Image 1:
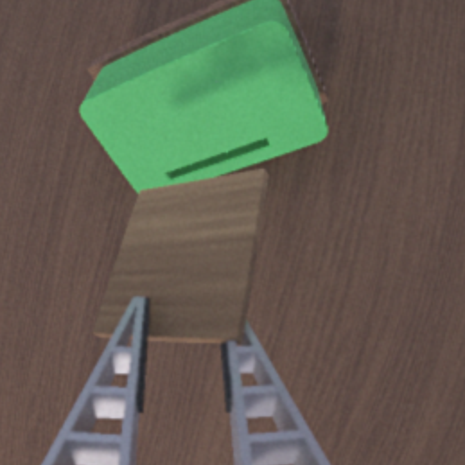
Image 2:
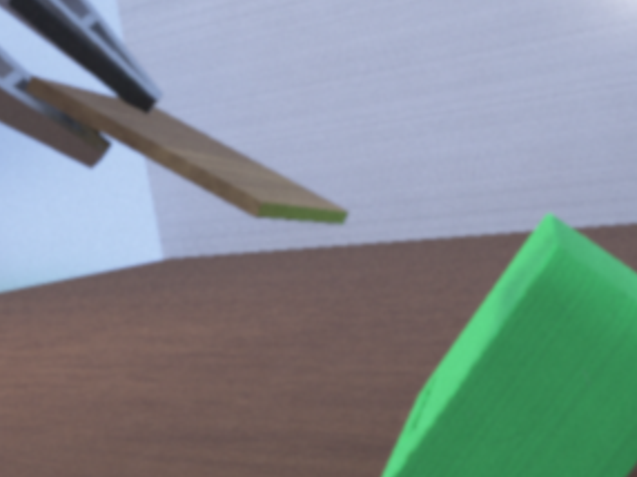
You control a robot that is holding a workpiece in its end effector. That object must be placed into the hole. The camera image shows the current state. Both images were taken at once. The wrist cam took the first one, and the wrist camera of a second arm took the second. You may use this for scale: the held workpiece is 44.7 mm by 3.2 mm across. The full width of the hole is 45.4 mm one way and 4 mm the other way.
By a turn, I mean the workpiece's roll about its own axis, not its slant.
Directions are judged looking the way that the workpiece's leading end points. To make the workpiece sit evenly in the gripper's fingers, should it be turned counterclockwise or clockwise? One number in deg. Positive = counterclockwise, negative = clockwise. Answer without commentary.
-30

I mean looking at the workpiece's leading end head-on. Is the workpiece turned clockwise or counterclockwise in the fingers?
clockwise

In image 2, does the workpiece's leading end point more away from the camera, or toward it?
toward

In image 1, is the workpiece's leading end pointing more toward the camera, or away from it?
away
